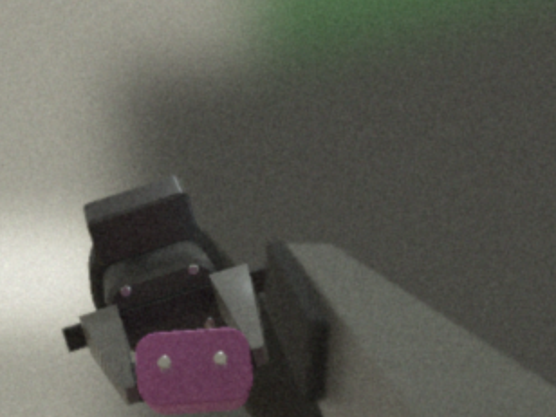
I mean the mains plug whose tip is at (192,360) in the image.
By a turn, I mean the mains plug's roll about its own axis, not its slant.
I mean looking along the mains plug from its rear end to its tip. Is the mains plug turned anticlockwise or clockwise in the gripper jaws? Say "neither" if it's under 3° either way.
anticlockwise
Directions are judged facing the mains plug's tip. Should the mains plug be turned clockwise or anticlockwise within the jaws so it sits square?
anticlockwise
